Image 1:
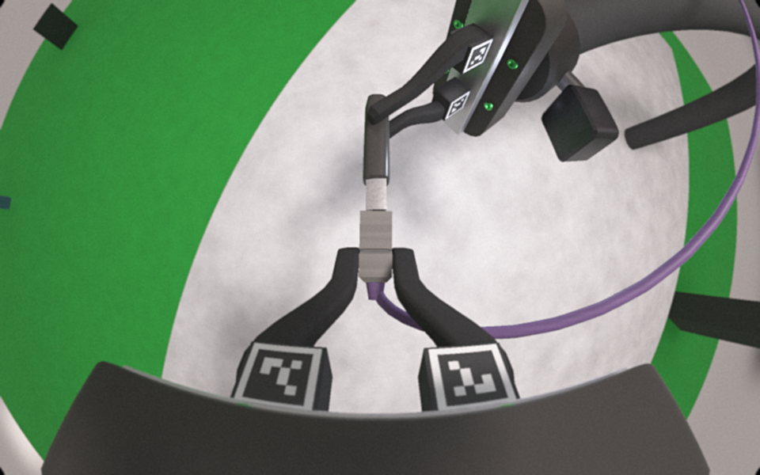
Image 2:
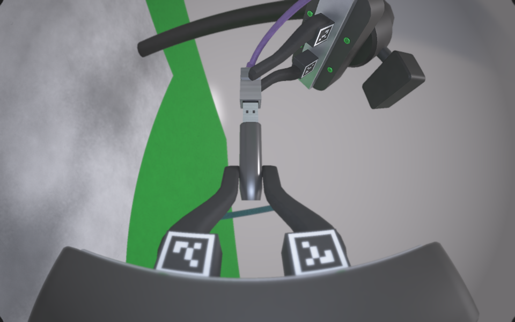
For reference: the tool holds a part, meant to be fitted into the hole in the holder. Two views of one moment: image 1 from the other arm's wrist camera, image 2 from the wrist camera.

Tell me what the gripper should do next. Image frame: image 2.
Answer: It's lined up and straight, so slide it straight in.
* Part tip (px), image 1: [375, 212]
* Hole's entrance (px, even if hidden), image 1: [375, 215]
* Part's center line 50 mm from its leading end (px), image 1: [377, 102]
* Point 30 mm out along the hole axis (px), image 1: [376, 143]
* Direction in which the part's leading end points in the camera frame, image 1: [0.00, 0.98, -0.20]
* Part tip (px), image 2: [250, 105]
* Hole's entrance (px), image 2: [250, 104]
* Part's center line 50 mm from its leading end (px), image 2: [251, 197]
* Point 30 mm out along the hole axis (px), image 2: [250, 156]
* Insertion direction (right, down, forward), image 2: [-0.01, -0.98, 0.20]
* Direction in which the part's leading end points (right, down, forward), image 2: [-0.01, -0.98, 0.20]
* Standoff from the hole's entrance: 0.9 mm
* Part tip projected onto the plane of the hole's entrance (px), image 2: [250, 104]
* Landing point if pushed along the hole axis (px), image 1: [375, 215]
